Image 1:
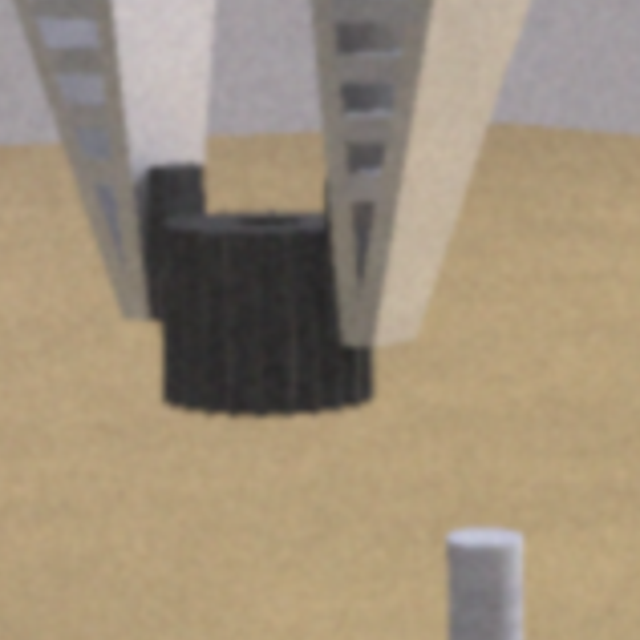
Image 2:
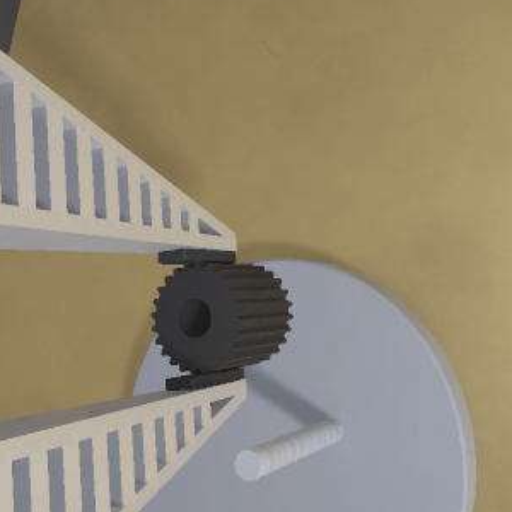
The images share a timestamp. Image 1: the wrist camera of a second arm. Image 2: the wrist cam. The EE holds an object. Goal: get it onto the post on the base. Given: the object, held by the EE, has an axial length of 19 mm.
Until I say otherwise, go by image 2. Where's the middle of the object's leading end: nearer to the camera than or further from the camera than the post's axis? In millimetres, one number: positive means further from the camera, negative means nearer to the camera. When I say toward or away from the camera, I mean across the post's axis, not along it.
-15
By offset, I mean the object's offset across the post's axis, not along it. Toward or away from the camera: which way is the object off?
Toward the camera
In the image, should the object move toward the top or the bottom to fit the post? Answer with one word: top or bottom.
bottom
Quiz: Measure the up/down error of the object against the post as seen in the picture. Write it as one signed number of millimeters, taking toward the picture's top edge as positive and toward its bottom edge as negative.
+34 mm
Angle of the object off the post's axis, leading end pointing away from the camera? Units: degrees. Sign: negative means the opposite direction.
0
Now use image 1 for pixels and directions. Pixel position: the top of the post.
[484, 537]
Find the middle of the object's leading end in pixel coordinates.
[268, 399]
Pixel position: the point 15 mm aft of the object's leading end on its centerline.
[266, 261]
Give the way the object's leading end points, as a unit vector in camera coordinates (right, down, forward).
[0.01, 0.99, 0.15]
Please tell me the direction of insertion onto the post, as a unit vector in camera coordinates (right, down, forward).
[0.01, 0.99, 0.15]
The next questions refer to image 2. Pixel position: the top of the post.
[247, 465]
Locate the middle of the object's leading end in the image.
[250, 313]
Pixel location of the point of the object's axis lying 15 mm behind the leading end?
[208, 317]
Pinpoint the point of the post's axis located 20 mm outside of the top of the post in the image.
[193, 488]
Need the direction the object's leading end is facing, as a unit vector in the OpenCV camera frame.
[0.41, 0.05, 0.91]
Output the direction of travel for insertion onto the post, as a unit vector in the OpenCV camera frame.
[0.41, 0.05, 0.91]
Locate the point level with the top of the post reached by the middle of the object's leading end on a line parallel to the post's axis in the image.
[270, 312]
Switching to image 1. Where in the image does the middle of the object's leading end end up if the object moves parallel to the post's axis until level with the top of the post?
[269, 475]
